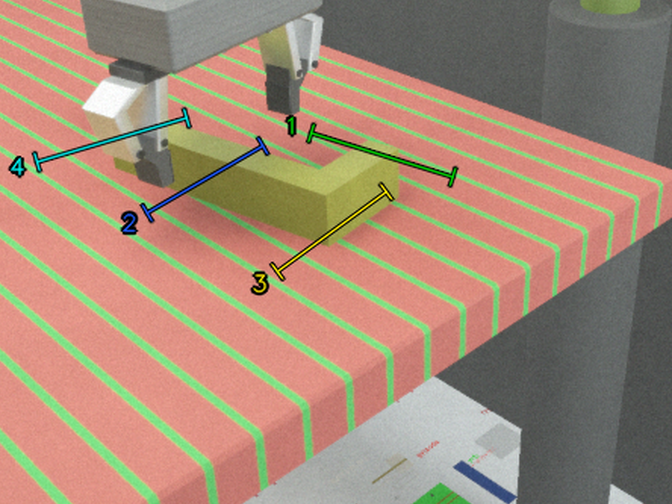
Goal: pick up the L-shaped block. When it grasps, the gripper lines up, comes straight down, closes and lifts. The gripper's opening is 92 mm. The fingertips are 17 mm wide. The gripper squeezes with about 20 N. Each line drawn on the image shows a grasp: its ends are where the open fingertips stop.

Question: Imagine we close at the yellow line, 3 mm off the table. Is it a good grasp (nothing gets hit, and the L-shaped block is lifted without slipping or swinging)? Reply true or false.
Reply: false
